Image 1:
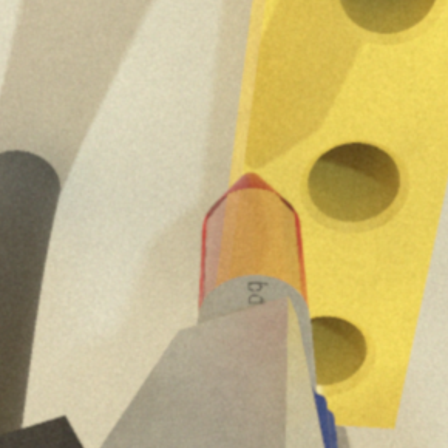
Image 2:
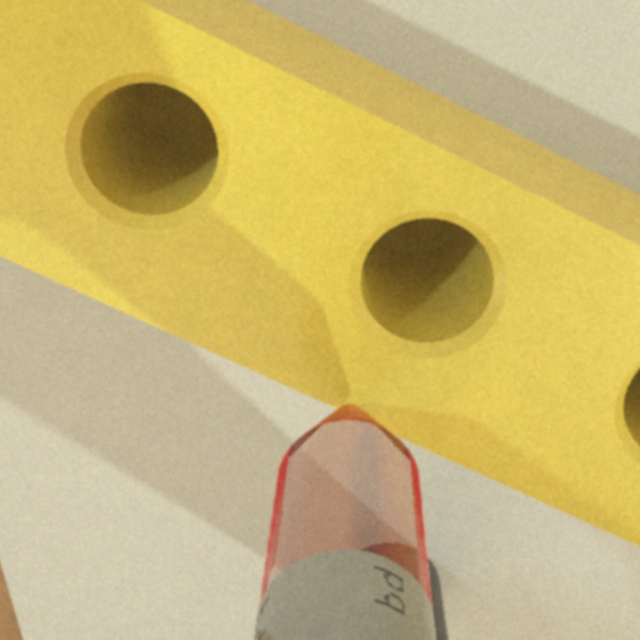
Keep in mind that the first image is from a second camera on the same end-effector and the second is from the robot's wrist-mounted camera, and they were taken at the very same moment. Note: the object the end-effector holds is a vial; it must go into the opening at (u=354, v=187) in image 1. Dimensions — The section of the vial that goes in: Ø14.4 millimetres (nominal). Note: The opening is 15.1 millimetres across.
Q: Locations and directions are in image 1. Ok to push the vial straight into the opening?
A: No. Shift the vial 16.3 mm right and 4.9 mm away from the camera. Then guide it straight in.
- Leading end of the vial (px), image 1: x=250, y=182
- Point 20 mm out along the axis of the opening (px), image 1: x=368, y=264
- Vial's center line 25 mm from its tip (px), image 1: x=252, y=283
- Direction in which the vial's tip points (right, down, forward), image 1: [-0.05, -0.38, 0.92]
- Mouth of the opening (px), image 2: x=427, y=285
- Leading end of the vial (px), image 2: x=350, y=417
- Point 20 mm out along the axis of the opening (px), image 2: x=440, y=371
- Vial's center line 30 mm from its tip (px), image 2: x=345, y=603
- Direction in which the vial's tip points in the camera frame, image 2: [0.00, -0.24, 0.97]
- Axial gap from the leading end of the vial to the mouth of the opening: 3.0 mm
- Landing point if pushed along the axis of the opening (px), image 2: x=350, y=404
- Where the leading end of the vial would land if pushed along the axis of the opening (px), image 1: x=250, y=171
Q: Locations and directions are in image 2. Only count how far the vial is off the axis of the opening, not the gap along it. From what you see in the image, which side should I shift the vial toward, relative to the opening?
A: The right
